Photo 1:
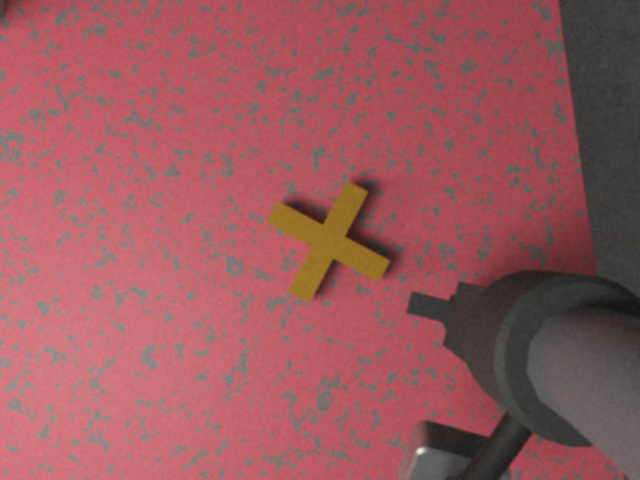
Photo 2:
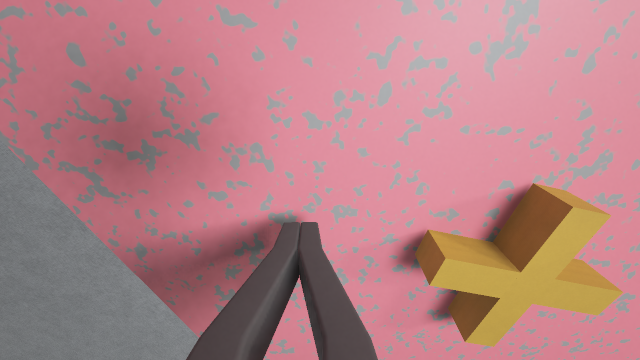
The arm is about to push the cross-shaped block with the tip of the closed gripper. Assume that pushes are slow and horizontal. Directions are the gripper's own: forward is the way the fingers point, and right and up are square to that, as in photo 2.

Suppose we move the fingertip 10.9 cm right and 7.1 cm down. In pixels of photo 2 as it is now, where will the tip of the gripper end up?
[498, 335]

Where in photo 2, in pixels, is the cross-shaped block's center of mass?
[511, 271]

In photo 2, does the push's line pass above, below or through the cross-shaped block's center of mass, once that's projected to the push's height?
Below it

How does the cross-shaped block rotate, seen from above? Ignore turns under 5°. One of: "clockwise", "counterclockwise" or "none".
counterclockwise

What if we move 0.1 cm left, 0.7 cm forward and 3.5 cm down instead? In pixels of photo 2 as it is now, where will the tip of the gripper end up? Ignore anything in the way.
[302, 280]

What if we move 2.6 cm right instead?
[359, 237]

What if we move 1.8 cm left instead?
[260, 237]

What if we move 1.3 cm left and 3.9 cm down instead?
[280, 297]

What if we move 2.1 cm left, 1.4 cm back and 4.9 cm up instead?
[225, 141]

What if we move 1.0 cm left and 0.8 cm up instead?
[278, 222]
